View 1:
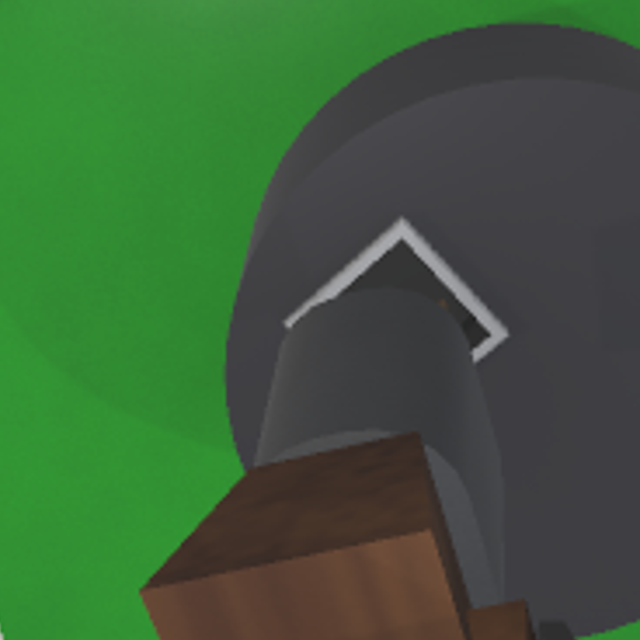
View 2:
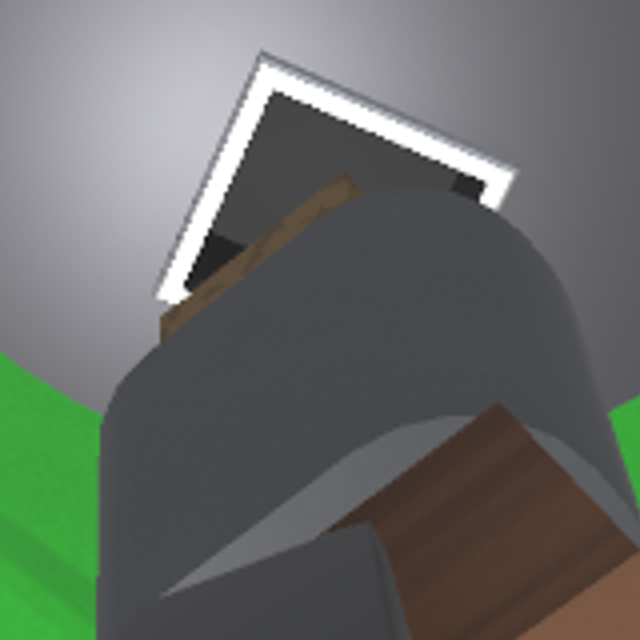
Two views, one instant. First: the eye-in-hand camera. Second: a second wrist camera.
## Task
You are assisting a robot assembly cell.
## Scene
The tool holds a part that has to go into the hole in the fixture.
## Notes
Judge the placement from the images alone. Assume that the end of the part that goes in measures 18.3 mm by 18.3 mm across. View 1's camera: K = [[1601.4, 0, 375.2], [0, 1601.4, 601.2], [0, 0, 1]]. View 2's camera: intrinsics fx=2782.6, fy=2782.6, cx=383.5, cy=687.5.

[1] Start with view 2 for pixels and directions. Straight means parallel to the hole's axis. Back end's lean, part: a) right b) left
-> a

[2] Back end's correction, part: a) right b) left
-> b

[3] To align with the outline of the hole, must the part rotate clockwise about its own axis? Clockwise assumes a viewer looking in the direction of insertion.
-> no

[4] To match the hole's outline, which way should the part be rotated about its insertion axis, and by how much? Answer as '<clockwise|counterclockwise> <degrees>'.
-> counterclockwise 27

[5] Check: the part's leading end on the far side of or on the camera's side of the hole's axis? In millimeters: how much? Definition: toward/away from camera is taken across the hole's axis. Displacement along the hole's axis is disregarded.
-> far side, 0.2 mm

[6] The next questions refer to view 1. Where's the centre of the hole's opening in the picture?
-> [396, 330]

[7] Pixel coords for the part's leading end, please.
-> [395, 373]

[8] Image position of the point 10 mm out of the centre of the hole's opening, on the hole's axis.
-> [396, 356]

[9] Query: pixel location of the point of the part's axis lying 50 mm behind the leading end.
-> [377, 585]

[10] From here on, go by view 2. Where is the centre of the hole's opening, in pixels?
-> [333, 236]

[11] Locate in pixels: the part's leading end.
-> [326, 323]

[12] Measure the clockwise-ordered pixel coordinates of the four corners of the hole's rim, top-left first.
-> [272, 88], [488, 182], [390, 376], [181, 288]

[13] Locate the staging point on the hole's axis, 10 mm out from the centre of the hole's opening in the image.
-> [330, 286]

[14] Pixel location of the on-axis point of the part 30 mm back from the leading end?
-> [354, 511]

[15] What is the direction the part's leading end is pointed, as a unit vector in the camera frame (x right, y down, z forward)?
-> [-0.08, -0.54, 0.84]

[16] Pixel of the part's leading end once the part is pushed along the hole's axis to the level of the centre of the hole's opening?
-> [331, 238]

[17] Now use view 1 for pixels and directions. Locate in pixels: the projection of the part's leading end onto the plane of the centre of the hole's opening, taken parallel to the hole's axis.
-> [396, 329]
